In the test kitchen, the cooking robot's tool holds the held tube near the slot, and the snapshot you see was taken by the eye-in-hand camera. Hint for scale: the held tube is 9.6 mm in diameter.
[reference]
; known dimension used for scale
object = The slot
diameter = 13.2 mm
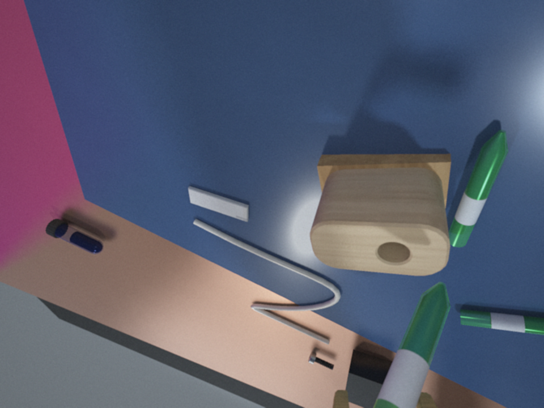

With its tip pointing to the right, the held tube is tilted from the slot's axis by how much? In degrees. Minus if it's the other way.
18
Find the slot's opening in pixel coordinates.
(393, 254)
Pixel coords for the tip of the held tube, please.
(441, 284)
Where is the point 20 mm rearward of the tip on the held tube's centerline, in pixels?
(425, 327)
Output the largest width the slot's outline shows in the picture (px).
33
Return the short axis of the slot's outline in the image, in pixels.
21
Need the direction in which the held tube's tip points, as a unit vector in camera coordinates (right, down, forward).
[0.59, -0.56, 0.58]
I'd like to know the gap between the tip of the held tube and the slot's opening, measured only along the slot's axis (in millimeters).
14.4
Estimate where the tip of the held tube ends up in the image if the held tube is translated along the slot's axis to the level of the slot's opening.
(439, 254)
